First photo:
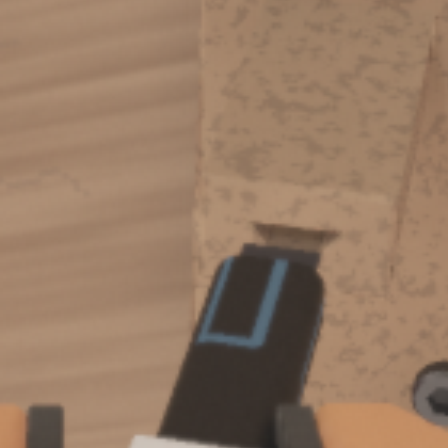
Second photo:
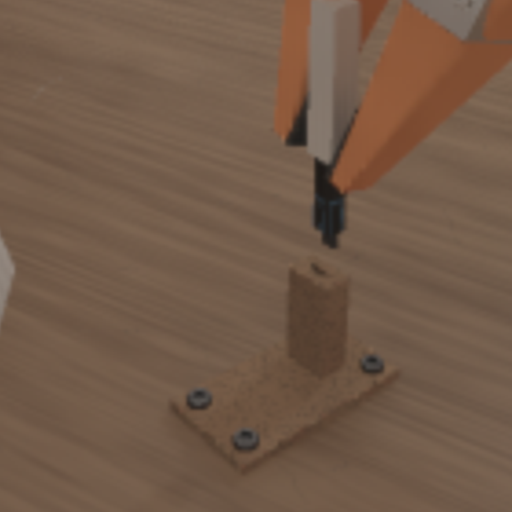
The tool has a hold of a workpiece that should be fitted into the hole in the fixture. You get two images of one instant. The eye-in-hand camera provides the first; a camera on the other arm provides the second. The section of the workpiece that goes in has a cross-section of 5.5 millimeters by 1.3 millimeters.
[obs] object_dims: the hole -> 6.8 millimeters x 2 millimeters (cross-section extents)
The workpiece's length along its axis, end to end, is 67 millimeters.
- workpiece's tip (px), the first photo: x=282, y=255
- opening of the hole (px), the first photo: x=294, y=240
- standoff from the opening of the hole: 6.8 mm
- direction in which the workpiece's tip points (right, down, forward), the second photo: [-0.03, 0.88, 0.47]
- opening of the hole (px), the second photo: x=319, y=270
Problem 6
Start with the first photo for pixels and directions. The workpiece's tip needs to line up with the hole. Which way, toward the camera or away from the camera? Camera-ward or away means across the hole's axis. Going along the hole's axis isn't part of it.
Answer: away
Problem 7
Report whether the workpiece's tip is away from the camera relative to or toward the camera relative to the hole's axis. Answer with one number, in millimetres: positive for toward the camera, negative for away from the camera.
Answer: 3.1
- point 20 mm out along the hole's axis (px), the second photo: x=321, y=206
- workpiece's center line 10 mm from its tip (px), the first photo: x=256, y=336
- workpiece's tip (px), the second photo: x=328, y=245
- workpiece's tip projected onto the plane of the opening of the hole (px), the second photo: x=327, y=266
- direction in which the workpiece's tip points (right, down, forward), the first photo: [0.25, -0.60, 0.76]
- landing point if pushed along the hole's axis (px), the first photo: x=296, y=204
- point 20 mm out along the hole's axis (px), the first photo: x=250, y=403
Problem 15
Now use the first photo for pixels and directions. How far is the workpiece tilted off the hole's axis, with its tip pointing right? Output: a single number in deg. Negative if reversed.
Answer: 1
